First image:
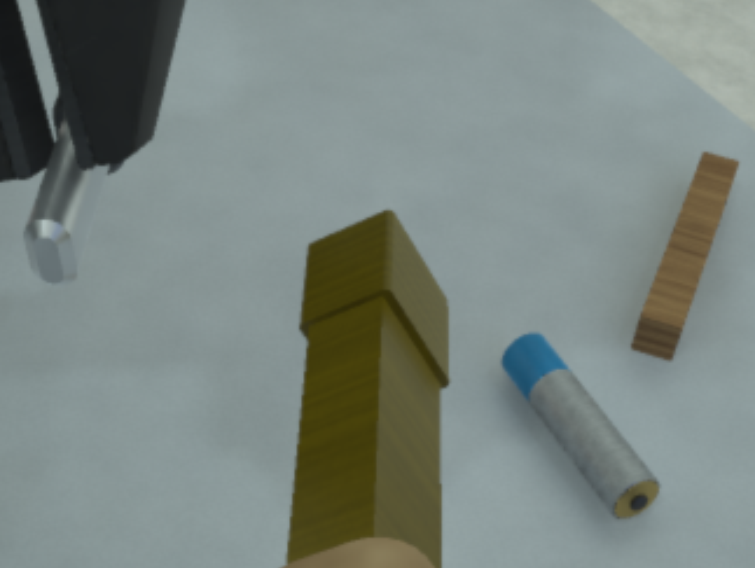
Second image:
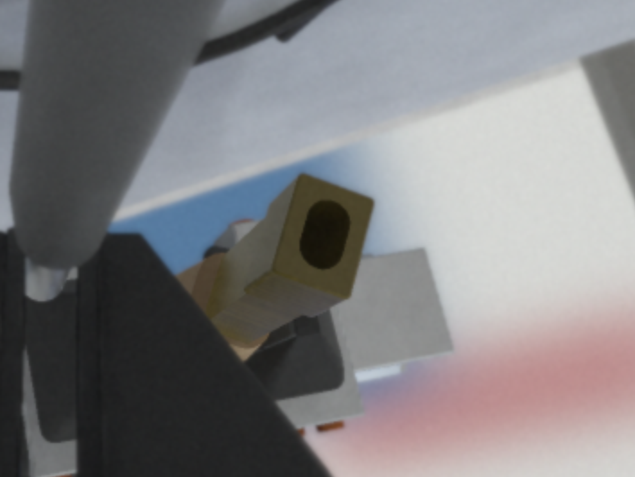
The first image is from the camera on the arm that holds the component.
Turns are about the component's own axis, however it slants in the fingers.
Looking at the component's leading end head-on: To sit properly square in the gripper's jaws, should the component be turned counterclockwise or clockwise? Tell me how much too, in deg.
Counterclockwise, 30.2°
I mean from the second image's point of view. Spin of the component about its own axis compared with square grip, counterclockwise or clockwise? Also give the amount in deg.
Clockwise, 30.2°
